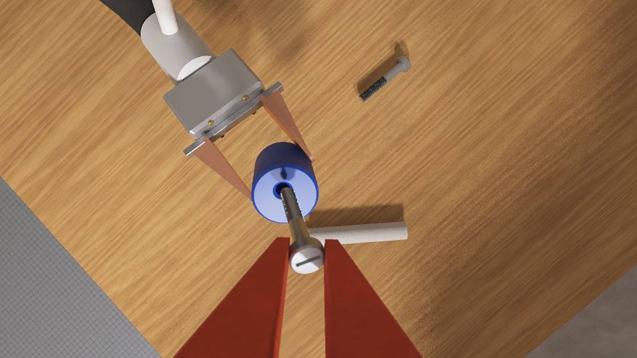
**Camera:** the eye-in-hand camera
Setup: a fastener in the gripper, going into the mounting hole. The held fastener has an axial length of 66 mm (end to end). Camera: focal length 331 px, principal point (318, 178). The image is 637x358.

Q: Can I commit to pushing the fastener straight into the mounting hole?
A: Not yet. Swing the fastener's tail end 7° to the left and 5° nearer to the camera, pivoting on its tip. Shift the fastener 2.8 mm to the left and 4.2 mm further from the camera. Then slide it straight in.

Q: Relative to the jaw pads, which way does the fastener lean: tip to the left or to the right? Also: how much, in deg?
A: 14° left
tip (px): (287, 193)
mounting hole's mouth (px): (283, 190)
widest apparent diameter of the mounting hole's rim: 15 px
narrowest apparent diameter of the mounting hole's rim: 13 px
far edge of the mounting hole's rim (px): (283, 197)
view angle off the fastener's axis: 33°
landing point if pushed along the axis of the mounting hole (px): (286, 185)
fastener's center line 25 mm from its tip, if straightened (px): (288, 212)
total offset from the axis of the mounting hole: 5.0 mm
